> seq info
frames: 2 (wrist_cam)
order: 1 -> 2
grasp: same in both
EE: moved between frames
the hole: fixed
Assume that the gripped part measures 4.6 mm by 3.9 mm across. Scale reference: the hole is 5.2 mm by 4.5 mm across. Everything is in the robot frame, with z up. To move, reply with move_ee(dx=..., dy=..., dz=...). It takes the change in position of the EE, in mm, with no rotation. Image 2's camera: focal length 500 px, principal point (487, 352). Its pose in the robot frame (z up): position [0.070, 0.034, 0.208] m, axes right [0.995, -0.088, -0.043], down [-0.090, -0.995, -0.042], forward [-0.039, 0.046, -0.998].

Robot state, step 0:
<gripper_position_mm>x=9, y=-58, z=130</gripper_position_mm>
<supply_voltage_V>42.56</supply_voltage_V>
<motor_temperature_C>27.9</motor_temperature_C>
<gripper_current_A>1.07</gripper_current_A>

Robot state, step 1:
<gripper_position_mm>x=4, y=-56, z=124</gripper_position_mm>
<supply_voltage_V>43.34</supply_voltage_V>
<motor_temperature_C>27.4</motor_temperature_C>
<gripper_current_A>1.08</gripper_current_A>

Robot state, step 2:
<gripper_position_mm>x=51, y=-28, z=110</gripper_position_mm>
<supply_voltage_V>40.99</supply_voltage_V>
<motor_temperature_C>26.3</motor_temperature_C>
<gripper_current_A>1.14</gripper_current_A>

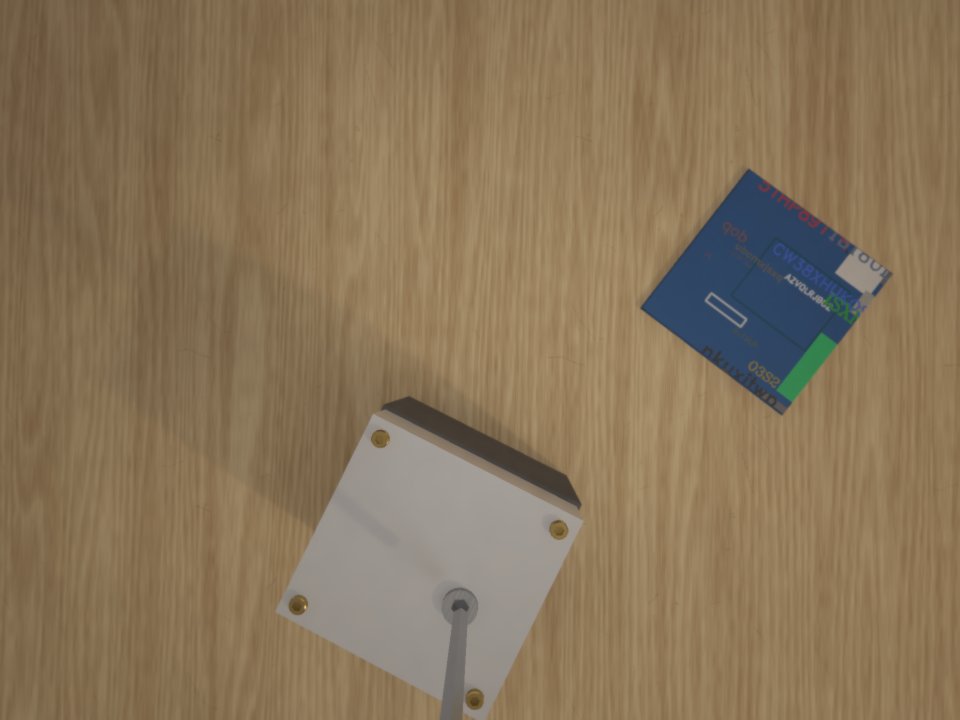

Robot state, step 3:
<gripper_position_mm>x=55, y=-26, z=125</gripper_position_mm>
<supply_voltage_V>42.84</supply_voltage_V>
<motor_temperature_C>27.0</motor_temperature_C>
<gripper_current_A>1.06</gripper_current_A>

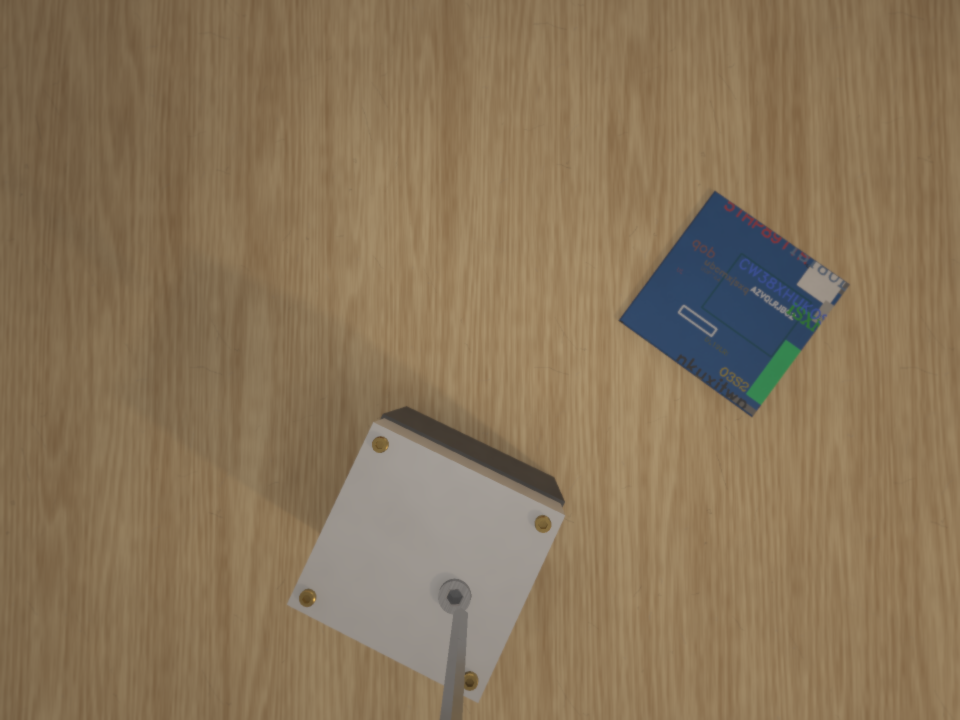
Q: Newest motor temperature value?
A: 27.0 C
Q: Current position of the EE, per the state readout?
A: x=55, y=-26, z=125
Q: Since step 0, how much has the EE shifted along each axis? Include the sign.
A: x=46, y=32, z=-5
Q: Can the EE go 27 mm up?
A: move_ee(dx=0, dy=0, dz=27)
